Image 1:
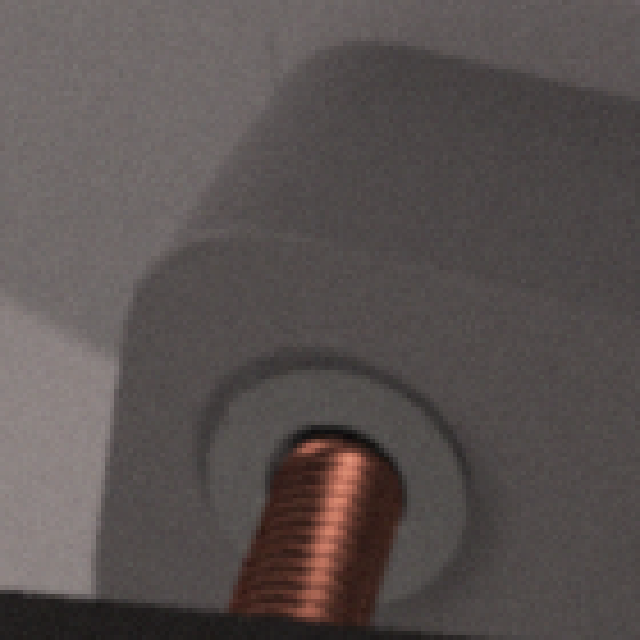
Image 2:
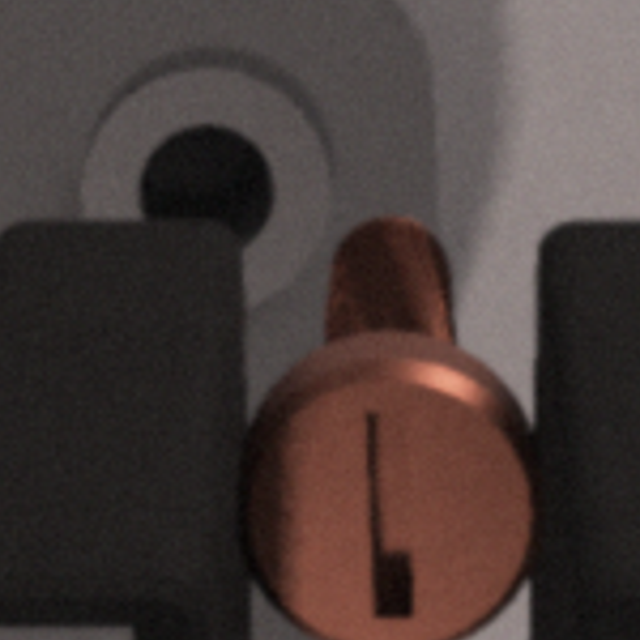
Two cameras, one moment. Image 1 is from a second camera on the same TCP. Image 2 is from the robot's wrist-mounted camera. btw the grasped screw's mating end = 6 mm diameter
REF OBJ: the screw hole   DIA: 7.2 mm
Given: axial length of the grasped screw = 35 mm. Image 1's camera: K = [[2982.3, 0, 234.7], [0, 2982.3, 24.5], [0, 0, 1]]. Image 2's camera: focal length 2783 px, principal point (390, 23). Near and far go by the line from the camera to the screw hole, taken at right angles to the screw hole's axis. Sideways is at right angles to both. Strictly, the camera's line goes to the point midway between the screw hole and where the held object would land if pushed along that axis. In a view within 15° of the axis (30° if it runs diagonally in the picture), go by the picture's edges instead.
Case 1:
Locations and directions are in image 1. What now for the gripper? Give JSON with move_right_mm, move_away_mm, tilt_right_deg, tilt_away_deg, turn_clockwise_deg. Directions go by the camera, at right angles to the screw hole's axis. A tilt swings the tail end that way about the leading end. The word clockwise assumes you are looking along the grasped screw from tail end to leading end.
{"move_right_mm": -0.2, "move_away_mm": 8.5, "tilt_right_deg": -5, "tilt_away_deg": -6, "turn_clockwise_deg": 0}
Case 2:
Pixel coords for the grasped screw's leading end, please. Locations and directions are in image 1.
(339, 492)
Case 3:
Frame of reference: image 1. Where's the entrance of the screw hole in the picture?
(335, 489)
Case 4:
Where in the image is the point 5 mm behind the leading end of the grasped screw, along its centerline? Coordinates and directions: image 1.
(316, 562)
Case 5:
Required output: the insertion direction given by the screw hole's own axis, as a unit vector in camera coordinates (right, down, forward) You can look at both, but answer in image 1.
[0.27, -0.35, 0.90]
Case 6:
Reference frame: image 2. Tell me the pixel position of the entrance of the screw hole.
(206, 192)
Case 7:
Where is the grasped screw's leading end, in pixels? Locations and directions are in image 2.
(390, 272)
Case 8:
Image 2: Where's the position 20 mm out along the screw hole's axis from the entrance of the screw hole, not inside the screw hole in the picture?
(228, 259)
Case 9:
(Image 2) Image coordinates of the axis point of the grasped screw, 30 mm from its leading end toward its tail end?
(390, 471)
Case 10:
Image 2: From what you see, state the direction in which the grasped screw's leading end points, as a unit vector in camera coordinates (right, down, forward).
[0.00, -0.16, 0.99]
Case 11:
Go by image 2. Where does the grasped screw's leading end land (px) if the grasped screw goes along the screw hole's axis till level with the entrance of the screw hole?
(361, 227)
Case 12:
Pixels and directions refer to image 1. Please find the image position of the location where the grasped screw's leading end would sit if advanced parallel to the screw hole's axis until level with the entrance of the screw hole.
(406, 358)
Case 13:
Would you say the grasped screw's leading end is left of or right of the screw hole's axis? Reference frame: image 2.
right
